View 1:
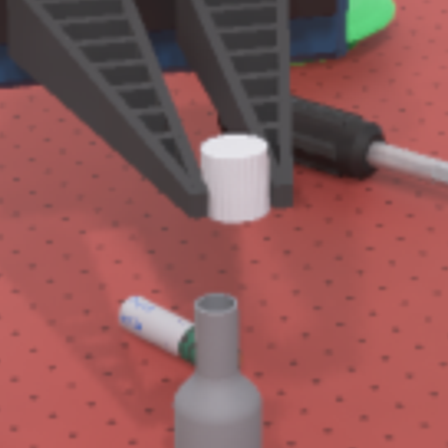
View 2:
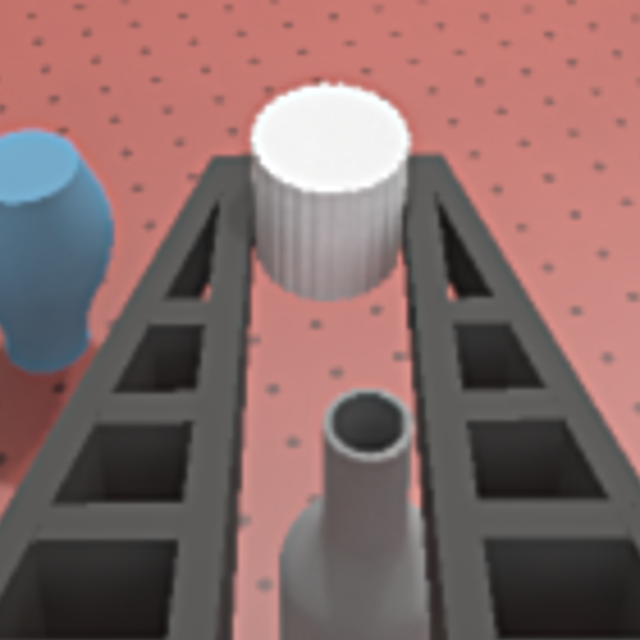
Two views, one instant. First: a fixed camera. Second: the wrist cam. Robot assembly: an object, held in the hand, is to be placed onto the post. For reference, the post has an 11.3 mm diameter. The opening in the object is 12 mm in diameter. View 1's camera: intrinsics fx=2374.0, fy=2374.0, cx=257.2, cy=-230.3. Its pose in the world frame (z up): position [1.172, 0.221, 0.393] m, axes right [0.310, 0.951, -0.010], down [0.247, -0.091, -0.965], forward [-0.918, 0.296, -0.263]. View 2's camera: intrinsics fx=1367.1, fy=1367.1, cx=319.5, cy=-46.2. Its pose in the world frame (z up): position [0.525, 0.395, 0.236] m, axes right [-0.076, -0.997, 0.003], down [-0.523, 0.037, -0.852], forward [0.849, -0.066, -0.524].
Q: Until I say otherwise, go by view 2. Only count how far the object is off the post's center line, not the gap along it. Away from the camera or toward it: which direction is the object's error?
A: Away from the camera.
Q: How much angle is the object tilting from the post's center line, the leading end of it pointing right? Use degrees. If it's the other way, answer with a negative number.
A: -1
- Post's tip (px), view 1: (216,303)
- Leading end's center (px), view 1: (236,209)
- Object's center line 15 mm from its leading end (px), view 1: (234,153)
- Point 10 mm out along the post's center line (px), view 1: (215,268)
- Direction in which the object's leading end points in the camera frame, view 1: [0.04, 0.98, 0.20]
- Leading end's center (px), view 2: (327,244)
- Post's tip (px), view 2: (368,422)
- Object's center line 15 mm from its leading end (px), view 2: (330,149)
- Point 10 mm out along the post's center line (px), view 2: (370,366)
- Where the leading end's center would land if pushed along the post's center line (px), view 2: (326,404)
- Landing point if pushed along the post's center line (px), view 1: (237,305)
